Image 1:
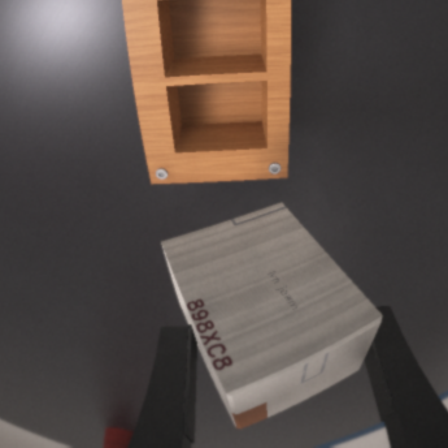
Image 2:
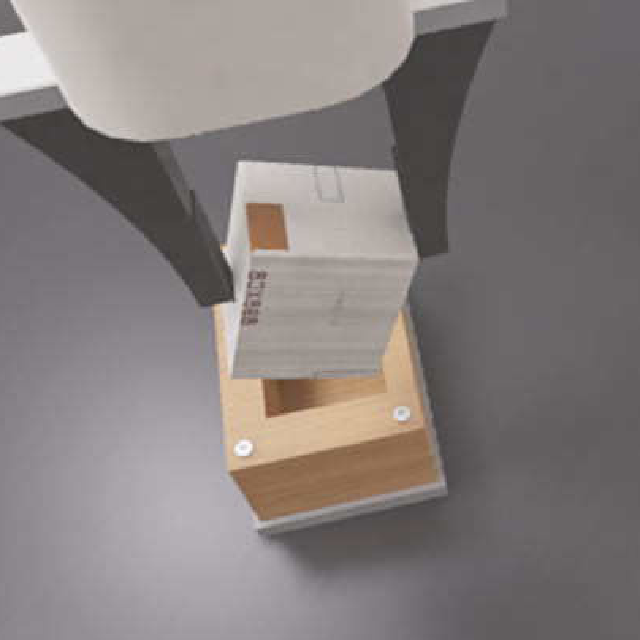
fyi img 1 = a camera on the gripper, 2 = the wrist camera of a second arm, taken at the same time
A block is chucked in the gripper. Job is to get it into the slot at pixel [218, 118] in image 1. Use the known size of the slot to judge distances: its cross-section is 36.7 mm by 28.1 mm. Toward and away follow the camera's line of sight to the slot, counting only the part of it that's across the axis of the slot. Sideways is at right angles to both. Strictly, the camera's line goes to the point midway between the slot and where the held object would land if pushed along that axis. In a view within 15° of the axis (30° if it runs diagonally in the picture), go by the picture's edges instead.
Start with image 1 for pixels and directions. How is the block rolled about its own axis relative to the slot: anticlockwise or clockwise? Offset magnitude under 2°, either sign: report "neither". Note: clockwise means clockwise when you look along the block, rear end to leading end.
neither
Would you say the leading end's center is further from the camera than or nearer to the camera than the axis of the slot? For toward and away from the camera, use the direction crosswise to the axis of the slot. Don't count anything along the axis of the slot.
Further
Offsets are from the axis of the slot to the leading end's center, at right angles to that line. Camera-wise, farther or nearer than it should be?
Farther
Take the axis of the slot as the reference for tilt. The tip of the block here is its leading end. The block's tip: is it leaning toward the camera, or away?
away
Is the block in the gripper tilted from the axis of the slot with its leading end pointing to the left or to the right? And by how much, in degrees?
22° left
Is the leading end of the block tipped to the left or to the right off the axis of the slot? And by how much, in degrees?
22° left
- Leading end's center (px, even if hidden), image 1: (227, 253)
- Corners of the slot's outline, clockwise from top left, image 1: (165, 86), (267, 80), (267, 148), (175, 153)
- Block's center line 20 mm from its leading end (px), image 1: (256, 302)
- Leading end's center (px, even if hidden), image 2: (297, 335)
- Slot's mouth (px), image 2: (321, 367)
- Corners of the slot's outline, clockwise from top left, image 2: (257, 342), (374, 317), (388, 392), (265, 419)
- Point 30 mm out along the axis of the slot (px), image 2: (298, 308)
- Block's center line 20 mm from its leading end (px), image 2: (310, 285)
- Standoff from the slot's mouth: 0.047 m
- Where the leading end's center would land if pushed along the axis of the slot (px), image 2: (335, 427)
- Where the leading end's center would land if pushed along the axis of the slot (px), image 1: (226, 167)
